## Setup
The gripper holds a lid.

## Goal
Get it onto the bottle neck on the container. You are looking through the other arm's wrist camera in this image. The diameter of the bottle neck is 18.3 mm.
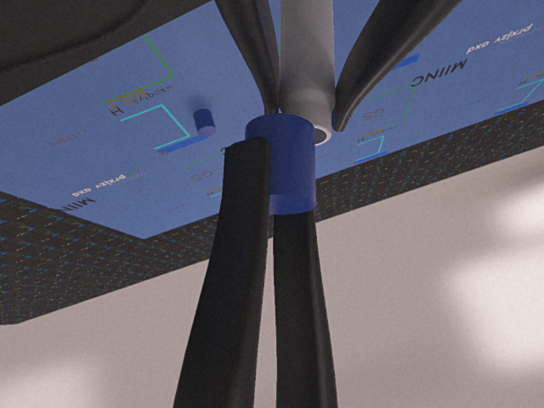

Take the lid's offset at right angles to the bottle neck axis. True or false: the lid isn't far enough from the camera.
True
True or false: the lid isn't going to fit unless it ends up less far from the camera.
False
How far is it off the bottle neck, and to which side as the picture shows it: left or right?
10.1 mm to the left
